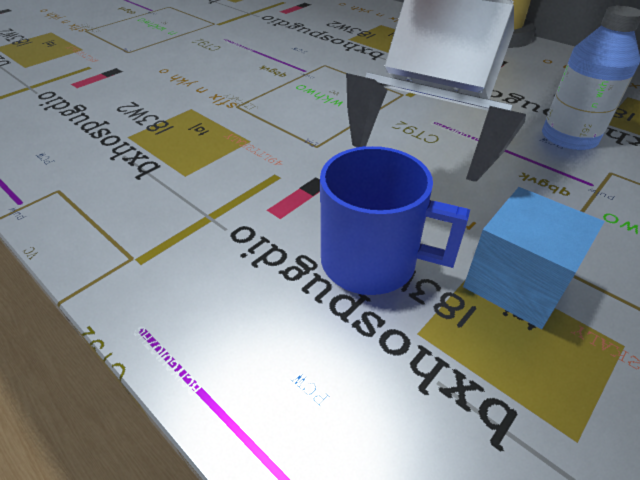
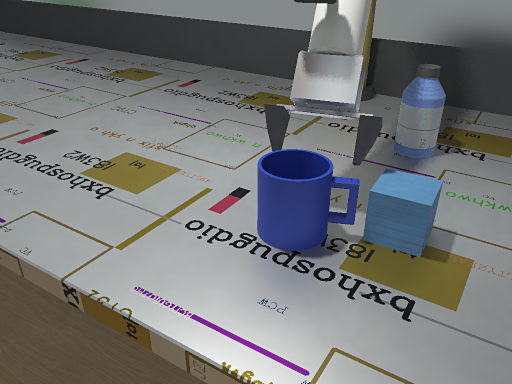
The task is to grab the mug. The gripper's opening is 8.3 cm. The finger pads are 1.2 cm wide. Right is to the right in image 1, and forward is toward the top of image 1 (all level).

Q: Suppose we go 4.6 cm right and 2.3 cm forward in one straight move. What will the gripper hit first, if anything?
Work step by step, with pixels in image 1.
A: Path of the gripper's tip: (412, 163) to (465, 146)
Height above the table: 7.1 cm to 7.1 cm
Nothing is in the way.
Answer: Nothing
